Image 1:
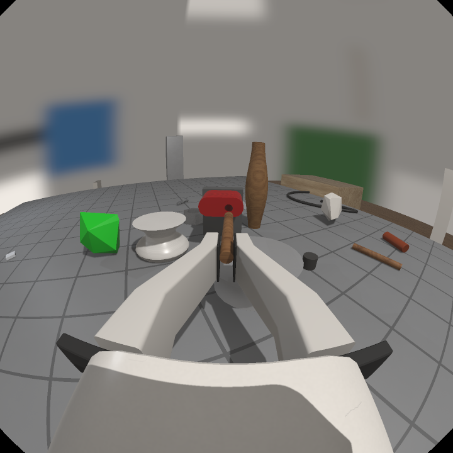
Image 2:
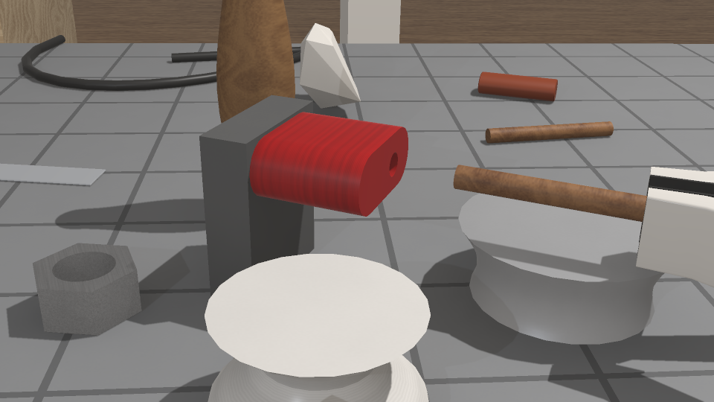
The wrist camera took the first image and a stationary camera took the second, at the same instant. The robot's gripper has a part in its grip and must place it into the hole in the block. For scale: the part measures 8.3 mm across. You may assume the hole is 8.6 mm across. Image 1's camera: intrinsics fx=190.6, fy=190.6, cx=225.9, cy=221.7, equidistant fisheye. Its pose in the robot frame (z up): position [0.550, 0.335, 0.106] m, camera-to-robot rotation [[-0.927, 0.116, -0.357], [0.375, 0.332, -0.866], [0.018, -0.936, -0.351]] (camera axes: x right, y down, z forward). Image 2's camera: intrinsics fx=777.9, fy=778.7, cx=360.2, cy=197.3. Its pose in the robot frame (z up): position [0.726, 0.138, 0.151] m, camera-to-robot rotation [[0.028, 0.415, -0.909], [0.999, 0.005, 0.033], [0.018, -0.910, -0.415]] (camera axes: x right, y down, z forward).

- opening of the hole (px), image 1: (228, 208)
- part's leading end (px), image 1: (228, 216)
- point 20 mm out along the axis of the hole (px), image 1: (228, 214)
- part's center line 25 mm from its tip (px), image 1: (228, 226)
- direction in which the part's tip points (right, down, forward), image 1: [0.03, -0.35, 0.93]
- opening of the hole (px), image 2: (393, 164)
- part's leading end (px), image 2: (456, 176)
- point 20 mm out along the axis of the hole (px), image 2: (449, 173)
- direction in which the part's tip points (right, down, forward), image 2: [-0.93, -0.17, 0.33]
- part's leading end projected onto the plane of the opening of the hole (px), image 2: (394, 166)
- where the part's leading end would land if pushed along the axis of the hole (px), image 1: (229, 209)
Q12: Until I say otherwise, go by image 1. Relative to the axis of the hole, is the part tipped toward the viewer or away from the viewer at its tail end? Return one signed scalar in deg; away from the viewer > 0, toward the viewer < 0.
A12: 0
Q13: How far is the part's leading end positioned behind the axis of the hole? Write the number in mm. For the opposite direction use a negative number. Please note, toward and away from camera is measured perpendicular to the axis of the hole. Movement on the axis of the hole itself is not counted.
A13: +0.8
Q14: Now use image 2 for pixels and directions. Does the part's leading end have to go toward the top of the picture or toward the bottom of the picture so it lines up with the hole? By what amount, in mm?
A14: 0.6 mm up
